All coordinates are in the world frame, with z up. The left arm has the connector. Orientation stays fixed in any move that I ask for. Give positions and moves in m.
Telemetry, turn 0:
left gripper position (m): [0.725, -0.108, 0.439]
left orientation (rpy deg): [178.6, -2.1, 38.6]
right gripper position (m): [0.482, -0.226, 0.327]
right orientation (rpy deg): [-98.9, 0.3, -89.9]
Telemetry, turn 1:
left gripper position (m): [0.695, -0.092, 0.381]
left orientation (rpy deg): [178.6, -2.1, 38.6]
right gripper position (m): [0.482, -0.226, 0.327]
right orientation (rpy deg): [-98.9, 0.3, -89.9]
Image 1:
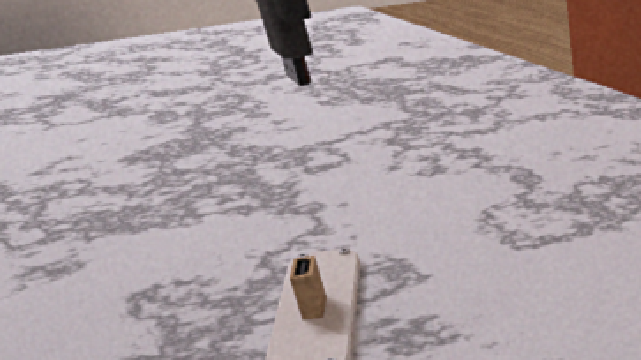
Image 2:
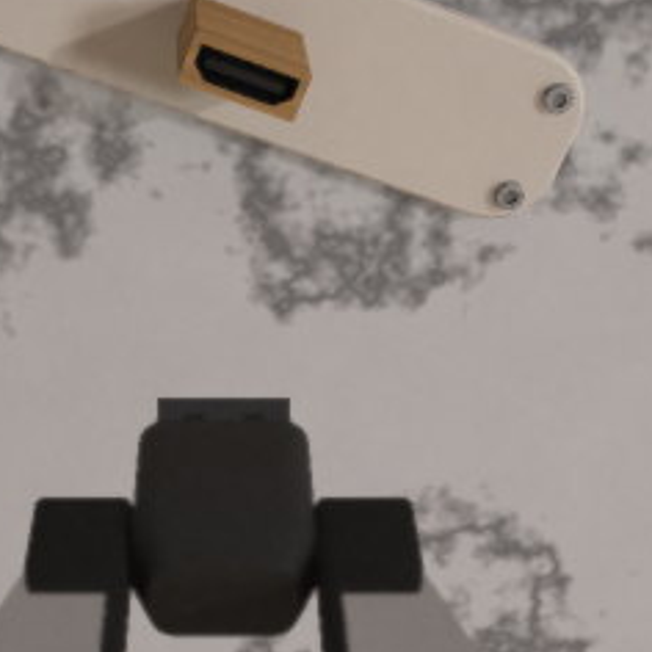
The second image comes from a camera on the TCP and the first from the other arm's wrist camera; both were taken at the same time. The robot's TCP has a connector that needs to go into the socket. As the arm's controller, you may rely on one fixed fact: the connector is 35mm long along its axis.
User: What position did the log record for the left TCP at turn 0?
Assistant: [0.725, -0.108, 0.439]
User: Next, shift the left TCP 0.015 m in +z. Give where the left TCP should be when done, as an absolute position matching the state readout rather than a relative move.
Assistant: [0.695, -0.092, 0.396]
